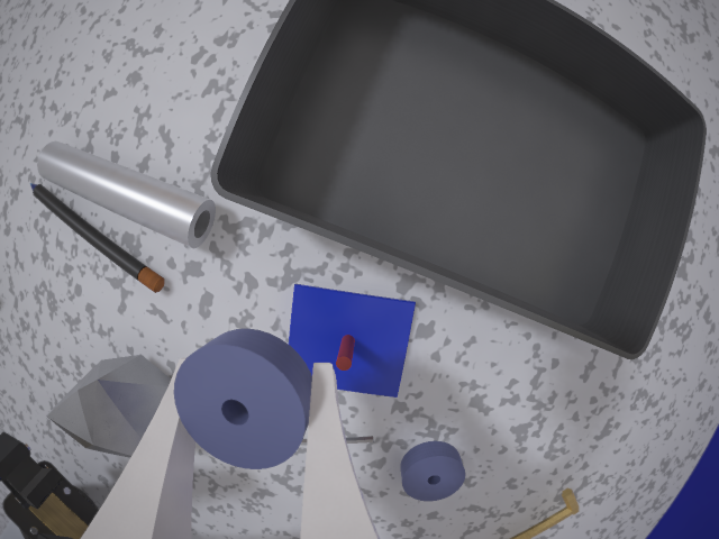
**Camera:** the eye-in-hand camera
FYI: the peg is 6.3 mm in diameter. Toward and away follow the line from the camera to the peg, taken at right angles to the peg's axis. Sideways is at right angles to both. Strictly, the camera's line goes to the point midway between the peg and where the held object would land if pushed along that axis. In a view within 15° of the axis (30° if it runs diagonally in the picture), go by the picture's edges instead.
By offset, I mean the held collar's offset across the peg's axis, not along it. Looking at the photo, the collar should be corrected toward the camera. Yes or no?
No

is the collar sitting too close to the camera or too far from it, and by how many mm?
too close to the camera, 2.9 mm

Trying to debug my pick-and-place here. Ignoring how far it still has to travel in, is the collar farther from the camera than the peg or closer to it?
Closer

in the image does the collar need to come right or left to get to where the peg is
right

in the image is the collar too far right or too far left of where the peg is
too far left
